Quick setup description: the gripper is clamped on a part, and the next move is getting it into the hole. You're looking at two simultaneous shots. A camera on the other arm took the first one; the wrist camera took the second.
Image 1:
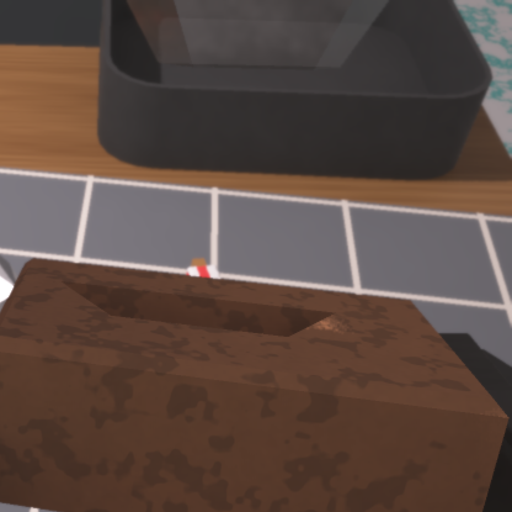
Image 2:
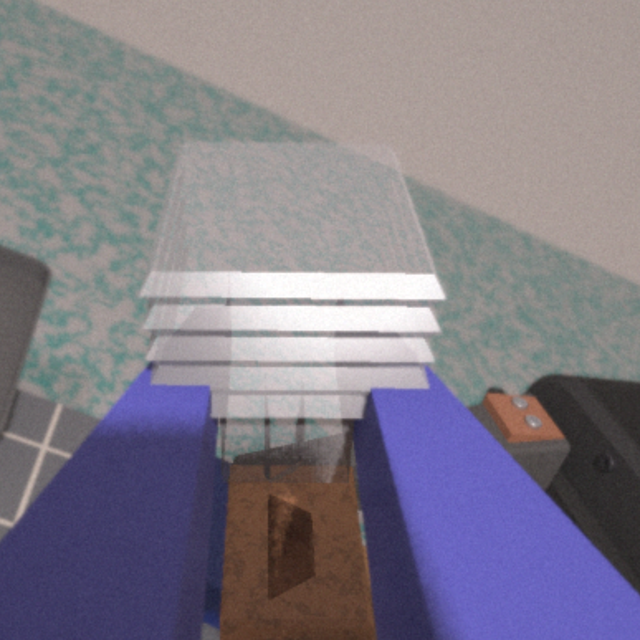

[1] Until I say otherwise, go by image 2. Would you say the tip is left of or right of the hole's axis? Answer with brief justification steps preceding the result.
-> Tip at (282, 450), hole at (290, 543)
Gap along the axis ≈ 23.9 mm
Pushed straight in, it lands at (280, 536)
Its miss has a component of 10.9 px left
Scale that way ≈ 4.75 px/mm
Offset = 10.9 / 4.75 = 2.3 mm
Final answer: left
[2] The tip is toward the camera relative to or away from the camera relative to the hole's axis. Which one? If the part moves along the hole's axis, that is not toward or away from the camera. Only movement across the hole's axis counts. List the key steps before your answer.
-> Image 2: tip at (282, 450), hole at (290, 543)
Image 1: tip at (250, 66), hole at (196, 310)
Let g be the gap along the axis, d the offset away from image 2's camera, and s the offset to the right in image 2
s ≈ -2.3 mm
In image 2 it looks 17.2 mm out along the axis: 0.67 g + 0.74 d + 0.01 s = 17.2
In image 1 it looks 23.5 mm out along the axis: 0.95 g + 0.01 d - 0.31 s = 23.5
Solving: g = 24.0 mm, d = 1.6 mm
Final answer: away
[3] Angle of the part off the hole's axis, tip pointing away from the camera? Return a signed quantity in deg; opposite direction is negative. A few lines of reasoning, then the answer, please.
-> If it were straight, the part would be seen about 48° from end-on
It's seen about 46° from end-on
Its back end leans 48 - 46 = 2° toward the camera, so its tip points away from the camera
Final answer: 2
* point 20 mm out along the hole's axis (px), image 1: (226, 110)
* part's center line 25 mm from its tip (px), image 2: (285, 347)
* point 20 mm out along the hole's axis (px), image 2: (293, 471)
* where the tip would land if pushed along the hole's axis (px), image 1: (212, 305)
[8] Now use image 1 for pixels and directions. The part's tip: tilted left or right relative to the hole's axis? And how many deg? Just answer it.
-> 3° right
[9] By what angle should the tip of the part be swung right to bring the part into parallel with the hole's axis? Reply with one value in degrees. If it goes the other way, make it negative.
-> -3
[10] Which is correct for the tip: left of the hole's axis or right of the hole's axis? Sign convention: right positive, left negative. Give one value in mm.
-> 1.5
